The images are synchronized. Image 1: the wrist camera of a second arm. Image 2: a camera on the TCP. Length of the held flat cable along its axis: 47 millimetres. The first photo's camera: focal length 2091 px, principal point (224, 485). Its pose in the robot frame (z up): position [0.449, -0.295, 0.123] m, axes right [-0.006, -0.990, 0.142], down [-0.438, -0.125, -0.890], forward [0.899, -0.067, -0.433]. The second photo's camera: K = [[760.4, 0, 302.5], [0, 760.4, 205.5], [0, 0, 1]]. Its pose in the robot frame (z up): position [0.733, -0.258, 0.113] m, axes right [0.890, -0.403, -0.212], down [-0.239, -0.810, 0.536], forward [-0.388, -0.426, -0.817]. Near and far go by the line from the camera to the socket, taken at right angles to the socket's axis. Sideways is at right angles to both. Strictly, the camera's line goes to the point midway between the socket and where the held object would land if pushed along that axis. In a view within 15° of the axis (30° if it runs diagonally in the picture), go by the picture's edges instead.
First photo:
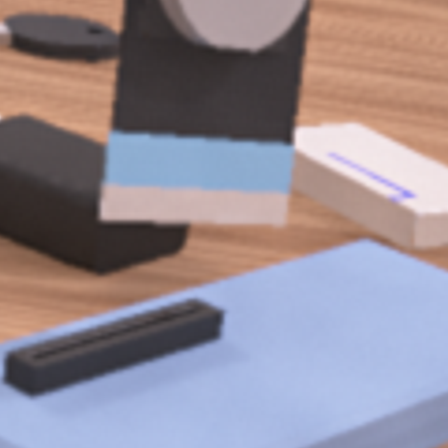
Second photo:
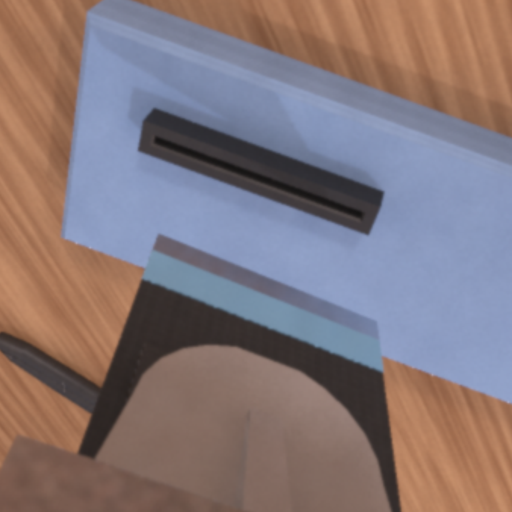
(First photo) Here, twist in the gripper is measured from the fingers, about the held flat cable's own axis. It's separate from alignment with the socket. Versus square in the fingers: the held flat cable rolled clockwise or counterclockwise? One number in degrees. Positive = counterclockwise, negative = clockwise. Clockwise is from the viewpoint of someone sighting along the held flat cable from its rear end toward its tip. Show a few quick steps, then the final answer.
Across its tip, its midline runs from (105, 219) to (279, 224)
Square in the fingers, that would run from (105, 219) to (279, 224)
So it's rolled about 0°
Answer: 0

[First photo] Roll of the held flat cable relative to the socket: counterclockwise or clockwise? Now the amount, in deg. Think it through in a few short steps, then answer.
Across its tip, its midline runs from (105, 219) to (279, 224)
Matched to the socket, that would run from (118, 222) to (267, 222)
So it's rolled about 9° clockwise
Answer: Clockwise, 9°

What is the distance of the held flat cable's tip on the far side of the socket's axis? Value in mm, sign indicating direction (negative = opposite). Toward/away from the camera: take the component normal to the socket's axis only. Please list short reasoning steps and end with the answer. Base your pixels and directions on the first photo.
The first photo: tip at (195, 222), socket at (120, 330)
The second photo: tip at (269, 280), socket at (257, 178)
Let g be the gap along the axis, d the offset away from the first photo's camera, and s the offset to the right in the first photo
s ≈ 7.4 mm
In the first photo it looks 14.2 mm out along the axis: 0.93 g + 0.37 d - 0.01 s = 14.2
In the second photo it looks 10.6 mm out along the axis: 0.57 g - 0.61 d + 0.55 s = 10.6
Solving: g = 14.3 mm, d = 2.7 mm
Answer: 2.7

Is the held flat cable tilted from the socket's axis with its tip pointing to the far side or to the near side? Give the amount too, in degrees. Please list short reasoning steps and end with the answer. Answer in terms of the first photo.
If it were straight, the held flat cable would be seen about 71° from end-on
It's seen about 85° from end-on
Its rear end leans 85 - 71 = 14° to the far side, so its tip points to the near side
Answer: Near side, 14°
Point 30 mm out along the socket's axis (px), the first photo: (151, 92)
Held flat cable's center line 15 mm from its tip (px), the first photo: (210, 97)
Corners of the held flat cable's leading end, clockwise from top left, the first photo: (103, 218), (277, 224), (281, 225), (107, 219)
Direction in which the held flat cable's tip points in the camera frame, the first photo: [-0.12, 0.97, 0.21]
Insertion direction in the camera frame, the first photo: [-0.14, 0.89, 0.43]
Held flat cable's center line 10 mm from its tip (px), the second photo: (265, 328)
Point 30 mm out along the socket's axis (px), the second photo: (182, 323)
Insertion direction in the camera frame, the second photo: [0.21, -0.54, 0.82]
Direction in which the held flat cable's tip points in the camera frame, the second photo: [0.01, -0.45, 0.89]
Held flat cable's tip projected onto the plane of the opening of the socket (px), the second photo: (295, 217)
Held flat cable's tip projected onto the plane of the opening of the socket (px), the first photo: (180, 330)

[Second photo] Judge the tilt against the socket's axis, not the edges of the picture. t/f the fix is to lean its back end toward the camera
false

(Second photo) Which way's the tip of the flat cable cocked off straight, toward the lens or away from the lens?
Away
